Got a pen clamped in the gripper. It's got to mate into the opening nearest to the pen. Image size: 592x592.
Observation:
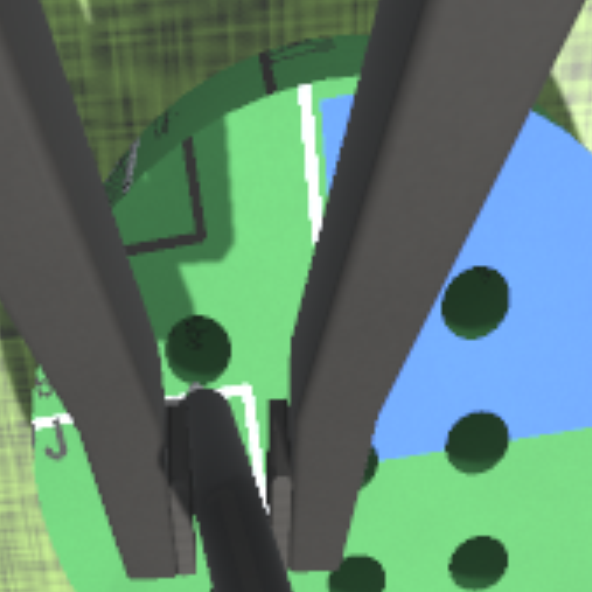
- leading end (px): [193, 384]
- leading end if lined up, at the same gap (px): [197, 368]
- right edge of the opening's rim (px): [231, 351]
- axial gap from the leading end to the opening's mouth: 7 mm
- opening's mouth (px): [198, 351]

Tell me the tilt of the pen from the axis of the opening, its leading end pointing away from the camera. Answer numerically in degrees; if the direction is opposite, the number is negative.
1

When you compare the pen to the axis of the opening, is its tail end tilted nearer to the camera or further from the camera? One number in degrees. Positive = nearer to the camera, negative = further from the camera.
1

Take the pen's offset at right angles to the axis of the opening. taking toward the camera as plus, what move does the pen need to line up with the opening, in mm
+2 mm

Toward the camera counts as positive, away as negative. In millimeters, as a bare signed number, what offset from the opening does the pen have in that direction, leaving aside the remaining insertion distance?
-2
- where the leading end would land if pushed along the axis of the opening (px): [194, 366]
